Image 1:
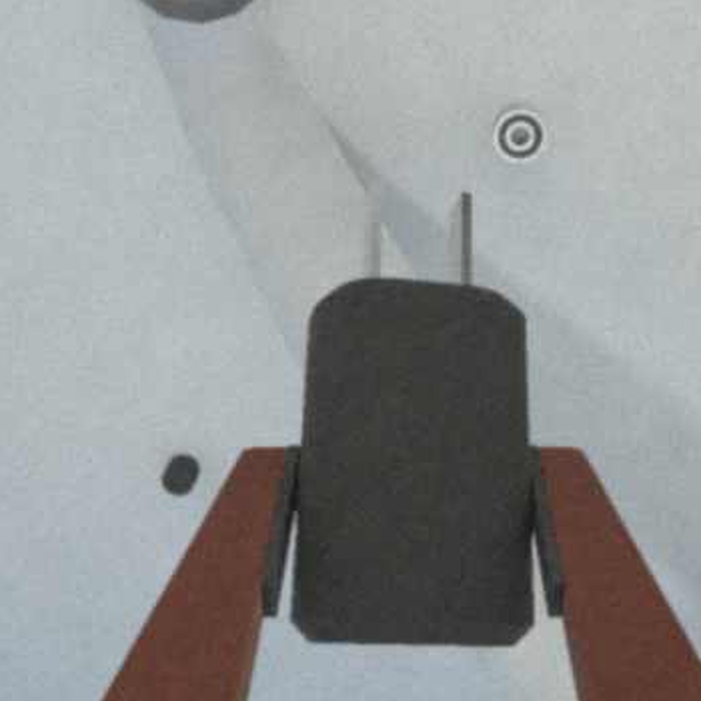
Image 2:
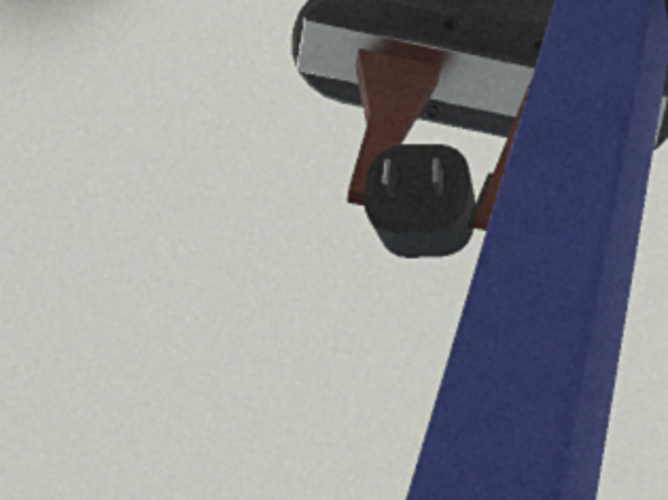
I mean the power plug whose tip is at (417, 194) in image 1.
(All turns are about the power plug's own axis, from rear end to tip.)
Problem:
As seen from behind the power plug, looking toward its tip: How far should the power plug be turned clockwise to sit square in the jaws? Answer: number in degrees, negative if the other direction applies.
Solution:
-13.0

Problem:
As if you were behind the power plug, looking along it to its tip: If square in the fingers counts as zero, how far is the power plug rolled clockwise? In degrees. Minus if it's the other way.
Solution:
+13.0
